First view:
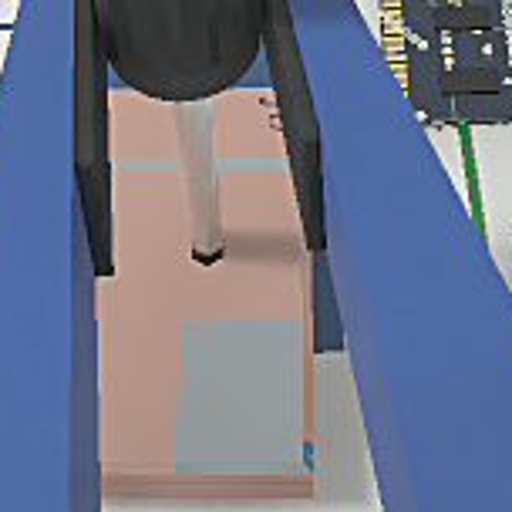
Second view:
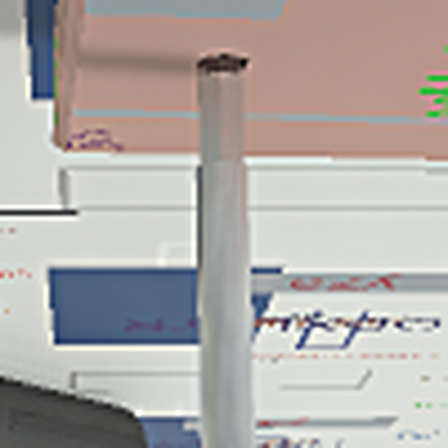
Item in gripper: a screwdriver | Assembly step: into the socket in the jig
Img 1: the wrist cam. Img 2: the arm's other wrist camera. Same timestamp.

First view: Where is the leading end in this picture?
(207, 241)
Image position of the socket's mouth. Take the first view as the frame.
(207, 250)
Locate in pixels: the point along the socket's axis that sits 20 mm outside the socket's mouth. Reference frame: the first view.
(200, 191)
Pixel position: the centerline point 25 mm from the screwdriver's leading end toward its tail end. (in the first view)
(198, 165)
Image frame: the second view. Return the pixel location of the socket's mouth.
(222, 64)
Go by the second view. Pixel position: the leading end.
(220, 77)
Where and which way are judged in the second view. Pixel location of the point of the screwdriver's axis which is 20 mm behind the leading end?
(224, 263)
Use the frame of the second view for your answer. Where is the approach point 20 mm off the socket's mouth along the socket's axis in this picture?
(226, 251)
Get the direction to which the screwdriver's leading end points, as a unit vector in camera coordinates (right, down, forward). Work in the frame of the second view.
[-0.03, -0.97, 0.25]
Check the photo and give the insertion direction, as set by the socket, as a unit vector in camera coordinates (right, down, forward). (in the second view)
[-0.03, -0.97, 0.25]
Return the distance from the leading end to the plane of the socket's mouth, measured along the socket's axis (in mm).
1.0 mm
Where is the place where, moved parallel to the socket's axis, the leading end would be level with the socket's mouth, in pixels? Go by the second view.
(220, 67)
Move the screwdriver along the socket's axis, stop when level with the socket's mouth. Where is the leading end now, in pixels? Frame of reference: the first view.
(208, 244)
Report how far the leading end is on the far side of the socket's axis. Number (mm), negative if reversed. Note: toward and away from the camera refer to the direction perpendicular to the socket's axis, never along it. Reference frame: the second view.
+1.1
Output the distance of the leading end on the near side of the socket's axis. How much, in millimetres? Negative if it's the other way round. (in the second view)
-1.1
